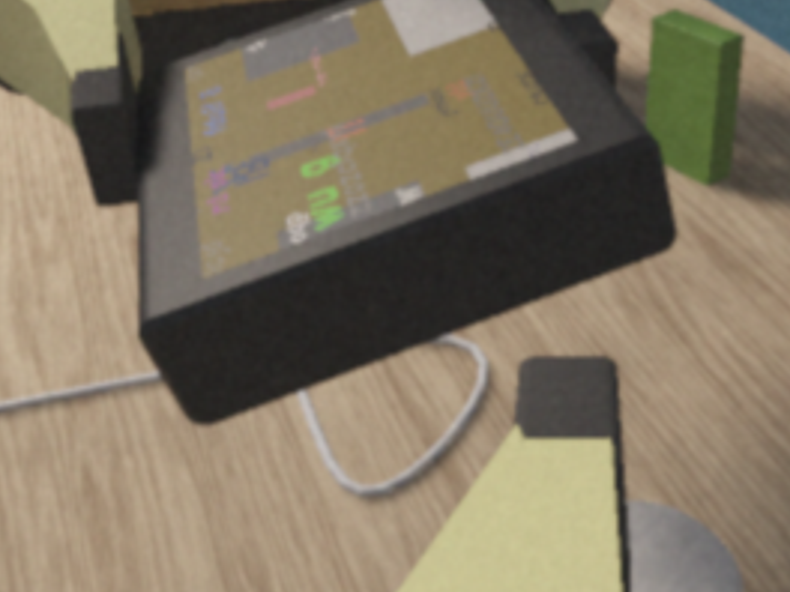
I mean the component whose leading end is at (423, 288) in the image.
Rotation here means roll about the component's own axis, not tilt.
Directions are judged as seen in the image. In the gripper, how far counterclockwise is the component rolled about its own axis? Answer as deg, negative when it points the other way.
+14

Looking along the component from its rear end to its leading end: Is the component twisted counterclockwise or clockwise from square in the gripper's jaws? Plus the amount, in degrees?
Clockwise, 14 degrees

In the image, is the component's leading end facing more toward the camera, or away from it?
Toward
